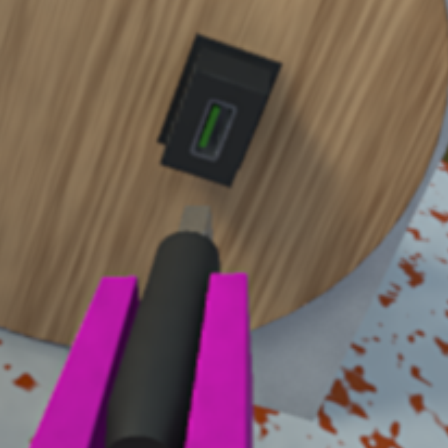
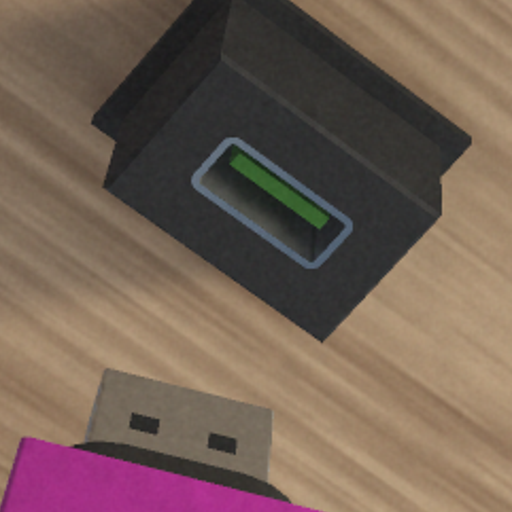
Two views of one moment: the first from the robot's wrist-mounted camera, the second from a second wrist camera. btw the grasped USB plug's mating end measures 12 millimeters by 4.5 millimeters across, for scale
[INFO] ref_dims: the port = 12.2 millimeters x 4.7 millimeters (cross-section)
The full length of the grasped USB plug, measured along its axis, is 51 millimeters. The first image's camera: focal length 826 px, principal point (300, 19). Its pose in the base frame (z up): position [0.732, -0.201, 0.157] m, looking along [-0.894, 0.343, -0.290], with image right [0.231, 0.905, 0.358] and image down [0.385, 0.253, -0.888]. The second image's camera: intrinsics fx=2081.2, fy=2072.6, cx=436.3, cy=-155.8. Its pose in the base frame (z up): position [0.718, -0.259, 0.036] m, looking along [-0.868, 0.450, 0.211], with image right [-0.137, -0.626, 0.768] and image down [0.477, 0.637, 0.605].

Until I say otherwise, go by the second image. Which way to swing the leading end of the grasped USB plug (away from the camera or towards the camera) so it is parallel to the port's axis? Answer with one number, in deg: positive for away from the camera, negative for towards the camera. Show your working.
If it were straight, the grasped USB plug would be seen about 34° from end-on
It's seen about 33° from end-on
Its tail end leans 34 - 33 = 1° towards the camera, so its leading end points away from the camera
Answer: -1
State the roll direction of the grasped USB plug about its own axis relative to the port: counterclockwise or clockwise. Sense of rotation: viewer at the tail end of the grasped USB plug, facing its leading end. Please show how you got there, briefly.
Across its leading end, its midline runs from (96, 392) to (266, 435)
Matched to the port, that would run from (111, 366) to (250, 461)
So it's rolled about 22° counterclockwise
Answer: counterclockwise
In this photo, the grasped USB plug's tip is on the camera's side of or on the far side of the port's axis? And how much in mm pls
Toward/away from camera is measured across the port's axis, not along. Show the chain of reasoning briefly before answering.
The second image: leading end at (181, 414), port at (272, 203)
The first image: leading end at (200, 235), port at (213, 130)
Let g be the gap along the axis, d the offset away from the second image's camera, and s the offset to the right in the second image
s ≈ -4.3 mm
In the second image it looks 14.9 mm out along the axis: 0.48 g + 0.88 d + 0.02 s = 14.9
In the first image it looks 18.0 mm out along the axis: 0.45 g - 0.33 d - 0.83 s = 18.0
Solving: g = 31.8 mm, d = -0.3 mm
Answer: camera's side, 0.3 mm
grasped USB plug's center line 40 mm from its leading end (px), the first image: (159, 411)
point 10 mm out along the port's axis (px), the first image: (208, 152)
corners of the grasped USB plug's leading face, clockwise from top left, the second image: (105, 365), (275, 408), (257, 462), (88, 420)
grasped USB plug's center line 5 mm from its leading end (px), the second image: (175, 456)
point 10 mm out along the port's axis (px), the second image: (264, 264)
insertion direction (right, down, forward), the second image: [-0.01, -0.32, 0.95]
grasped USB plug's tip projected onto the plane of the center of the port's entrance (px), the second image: (221, 192)
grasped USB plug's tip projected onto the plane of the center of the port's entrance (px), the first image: (215, 148)
